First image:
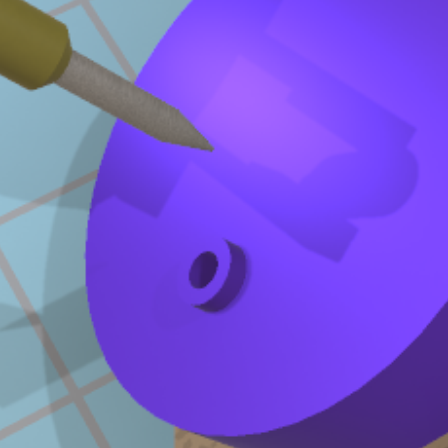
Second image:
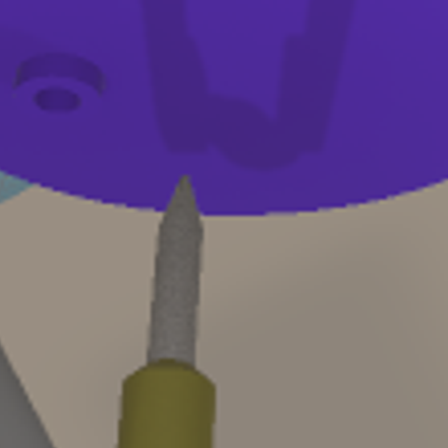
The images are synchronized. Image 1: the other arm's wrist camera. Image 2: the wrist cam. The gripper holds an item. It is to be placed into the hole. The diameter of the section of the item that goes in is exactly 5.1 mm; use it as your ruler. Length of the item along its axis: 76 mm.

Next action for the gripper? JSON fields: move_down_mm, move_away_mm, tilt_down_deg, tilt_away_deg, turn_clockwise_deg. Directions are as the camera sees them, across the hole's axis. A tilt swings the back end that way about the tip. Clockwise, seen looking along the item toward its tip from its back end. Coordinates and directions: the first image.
{"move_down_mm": 15.9, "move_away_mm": 2.3, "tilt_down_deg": 0, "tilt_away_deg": -10, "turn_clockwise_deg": 0}
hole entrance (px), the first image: (203, 269)
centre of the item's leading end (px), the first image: (212, 149)
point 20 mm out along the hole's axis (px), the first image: (99, 220)
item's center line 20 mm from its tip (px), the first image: (93, 83)
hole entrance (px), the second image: (57, 100)
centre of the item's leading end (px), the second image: (185, 176)
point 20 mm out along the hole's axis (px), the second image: (41, 249)
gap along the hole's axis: 11 mm
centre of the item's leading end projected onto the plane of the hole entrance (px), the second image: (188, 100)
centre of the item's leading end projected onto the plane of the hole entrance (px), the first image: (263, 178)
